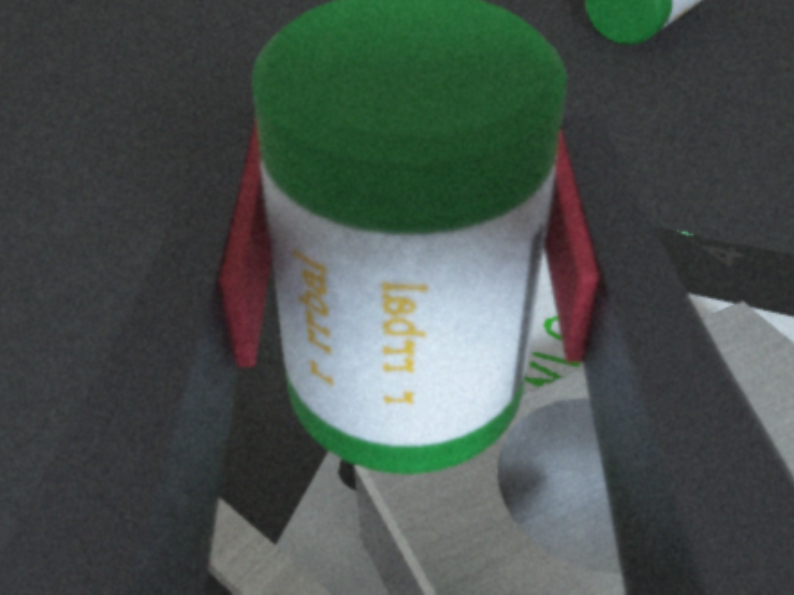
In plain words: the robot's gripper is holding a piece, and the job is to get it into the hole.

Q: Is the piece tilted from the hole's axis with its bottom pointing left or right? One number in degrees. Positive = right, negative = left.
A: -2
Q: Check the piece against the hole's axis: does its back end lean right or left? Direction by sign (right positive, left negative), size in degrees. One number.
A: 2
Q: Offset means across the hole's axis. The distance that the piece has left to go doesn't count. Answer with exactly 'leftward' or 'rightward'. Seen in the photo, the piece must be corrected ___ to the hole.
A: rightward
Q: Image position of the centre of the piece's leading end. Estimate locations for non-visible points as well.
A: (405, 377)
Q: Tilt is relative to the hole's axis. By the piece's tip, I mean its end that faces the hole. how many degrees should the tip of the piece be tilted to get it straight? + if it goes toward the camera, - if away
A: +4°
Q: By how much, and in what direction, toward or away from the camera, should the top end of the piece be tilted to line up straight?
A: 4° away from the camera
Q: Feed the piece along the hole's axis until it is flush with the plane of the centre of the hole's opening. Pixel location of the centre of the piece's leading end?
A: (411, 540)
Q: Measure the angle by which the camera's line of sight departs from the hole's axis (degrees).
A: 38
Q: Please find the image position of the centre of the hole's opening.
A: (600, 477)
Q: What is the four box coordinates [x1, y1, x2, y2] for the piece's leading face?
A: [300, 300, 509, 469]
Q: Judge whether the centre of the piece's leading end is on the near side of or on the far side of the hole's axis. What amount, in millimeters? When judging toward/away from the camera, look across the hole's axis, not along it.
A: 19.4 mm to the near side
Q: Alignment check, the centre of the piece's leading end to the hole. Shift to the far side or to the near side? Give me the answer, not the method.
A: Far side
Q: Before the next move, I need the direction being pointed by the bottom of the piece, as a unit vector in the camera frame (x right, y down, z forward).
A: [0.01, 0.79, 0.61]
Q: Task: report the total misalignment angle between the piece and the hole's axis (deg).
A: 5
